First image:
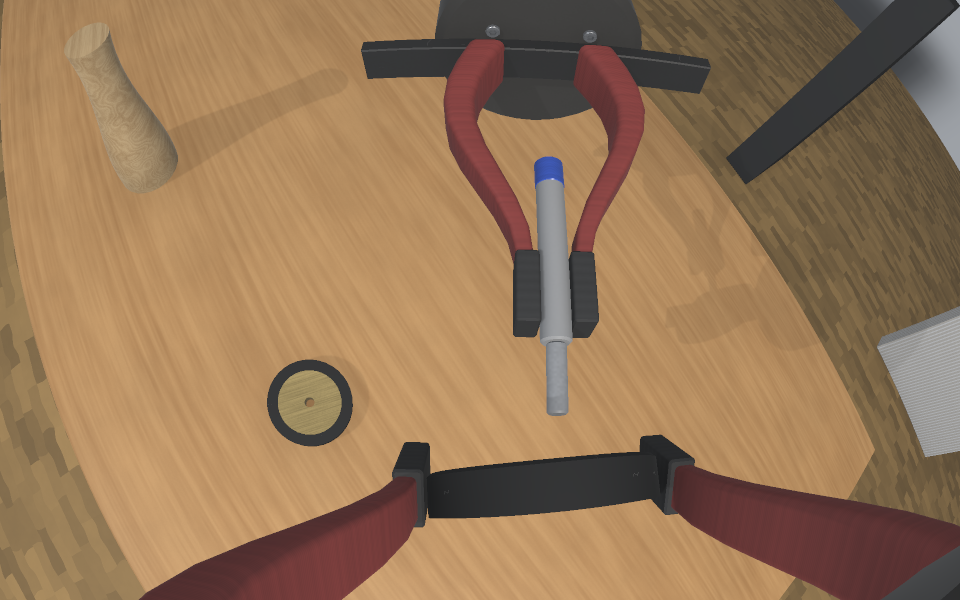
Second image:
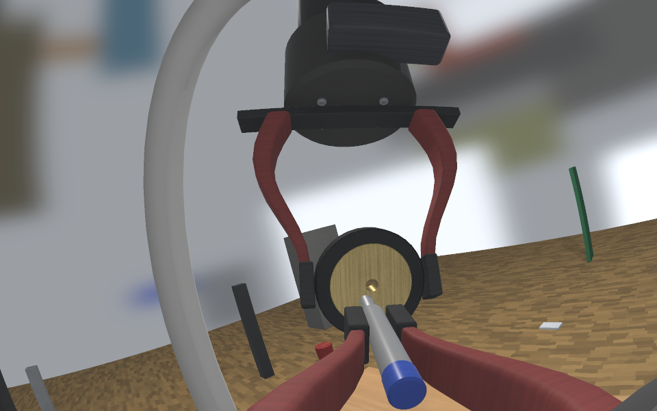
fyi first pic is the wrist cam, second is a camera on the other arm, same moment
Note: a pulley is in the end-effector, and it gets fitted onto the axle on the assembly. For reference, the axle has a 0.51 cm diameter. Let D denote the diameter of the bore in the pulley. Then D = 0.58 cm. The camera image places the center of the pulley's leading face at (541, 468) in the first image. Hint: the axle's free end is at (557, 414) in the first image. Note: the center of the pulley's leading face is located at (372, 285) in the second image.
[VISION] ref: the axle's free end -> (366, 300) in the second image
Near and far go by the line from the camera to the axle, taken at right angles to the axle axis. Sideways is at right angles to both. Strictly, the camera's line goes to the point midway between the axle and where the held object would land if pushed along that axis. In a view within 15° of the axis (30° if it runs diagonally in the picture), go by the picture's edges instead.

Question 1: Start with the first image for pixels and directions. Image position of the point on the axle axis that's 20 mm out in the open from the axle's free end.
(557, 499)
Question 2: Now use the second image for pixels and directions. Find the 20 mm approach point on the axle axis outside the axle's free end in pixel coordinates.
(360, 288)
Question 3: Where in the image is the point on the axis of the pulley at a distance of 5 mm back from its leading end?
(369, 282)
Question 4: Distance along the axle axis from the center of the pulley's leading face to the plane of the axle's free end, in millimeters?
12.9 mm
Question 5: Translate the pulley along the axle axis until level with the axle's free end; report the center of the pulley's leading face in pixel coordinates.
(376, 292)
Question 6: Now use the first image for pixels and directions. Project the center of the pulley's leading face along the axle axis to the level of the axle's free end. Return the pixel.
(541, 411)
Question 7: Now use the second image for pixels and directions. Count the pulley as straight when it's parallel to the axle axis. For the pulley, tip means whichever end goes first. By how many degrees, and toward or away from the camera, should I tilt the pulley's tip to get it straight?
3 degrees, toward the camera.
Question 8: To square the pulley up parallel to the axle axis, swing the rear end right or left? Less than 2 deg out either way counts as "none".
right
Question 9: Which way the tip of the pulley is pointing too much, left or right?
It points too much to the right.
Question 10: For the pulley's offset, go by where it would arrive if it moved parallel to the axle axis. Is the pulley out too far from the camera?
No
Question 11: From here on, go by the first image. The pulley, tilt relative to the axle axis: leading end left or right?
left
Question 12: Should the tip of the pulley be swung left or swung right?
It should be swung right.
